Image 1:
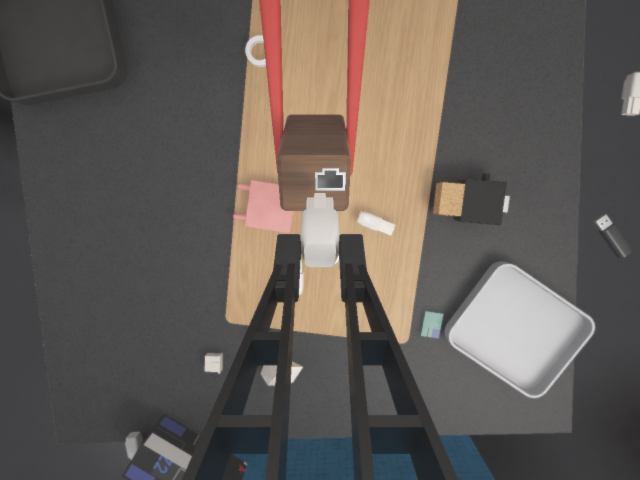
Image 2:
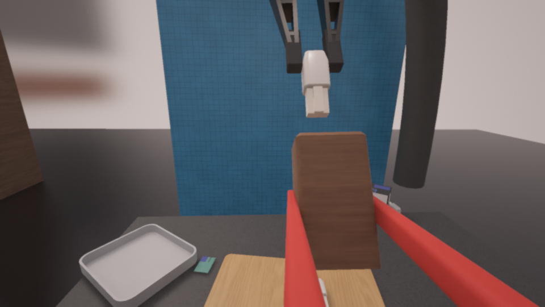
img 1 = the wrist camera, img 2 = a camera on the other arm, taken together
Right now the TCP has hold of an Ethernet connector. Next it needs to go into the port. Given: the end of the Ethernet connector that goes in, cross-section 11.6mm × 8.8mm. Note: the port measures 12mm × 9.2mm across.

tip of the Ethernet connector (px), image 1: [320, 203]
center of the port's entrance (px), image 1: [330, 181]
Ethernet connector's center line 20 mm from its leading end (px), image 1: [320, 228]
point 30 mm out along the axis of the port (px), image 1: [331, 215]
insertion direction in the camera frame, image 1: [0.00, -0.59, 0.81]
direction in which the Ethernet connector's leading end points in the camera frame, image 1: [0.00, -0.59, 0.81]
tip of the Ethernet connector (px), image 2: [317, 115]
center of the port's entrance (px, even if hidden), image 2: [311, 138]
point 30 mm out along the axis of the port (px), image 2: [308, 87]
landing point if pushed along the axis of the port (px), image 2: [319, 140]
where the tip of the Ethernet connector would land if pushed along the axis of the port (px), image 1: [320, 188]
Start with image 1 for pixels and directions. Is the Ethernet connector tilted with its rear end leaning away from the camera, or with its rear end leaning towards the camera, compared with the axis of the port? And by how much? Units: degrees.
0°
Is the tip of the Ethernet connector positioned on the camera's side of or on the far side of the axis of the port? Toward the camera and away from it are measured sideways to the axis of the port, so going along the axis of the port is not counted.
far side
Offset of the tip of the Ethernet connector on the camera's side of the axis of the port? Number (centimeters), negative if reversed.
-0.34
